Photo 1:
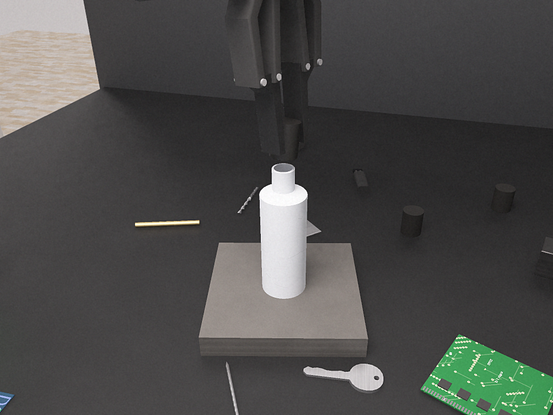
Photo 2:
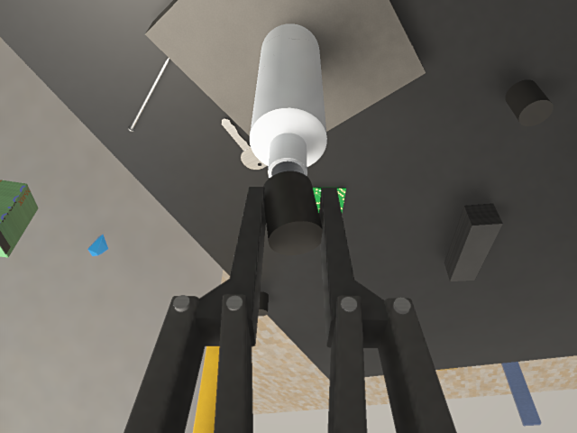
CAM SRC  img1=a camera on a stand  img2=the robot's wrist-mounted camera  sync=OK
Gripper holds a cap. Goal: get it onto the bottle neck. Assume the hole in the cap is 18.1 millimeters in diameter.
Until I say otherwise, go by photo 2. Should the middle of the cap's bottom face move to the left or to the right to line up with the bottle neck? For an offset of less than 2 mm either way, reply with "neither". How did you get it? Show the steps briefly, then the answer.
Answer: Leading end at [287, 189], bottle neck at [287, 173]
Gap along the axis ≈ 9.6 mm
Pushed straight on, it lands at [287, 173]
Its miss has a component of 0.0 px to the right
Scale that way ≈ 2.27 px/mm
Offset = 0.0 / 2.27 = 0.0 mm
Answer: neither
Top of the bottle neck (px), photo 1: [283, 167]
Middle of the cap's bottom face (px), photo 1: [283, 156]
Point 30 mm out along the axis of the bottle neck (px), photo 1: [283, 130]
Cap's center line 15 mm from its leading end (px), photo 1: [285, 136]
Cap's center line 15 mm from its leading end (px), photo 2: [292, 215]
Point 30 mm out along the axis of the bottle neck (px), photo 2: [286, 226]
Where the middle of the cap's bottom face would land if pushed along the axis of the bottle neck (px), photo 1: [283, 167]
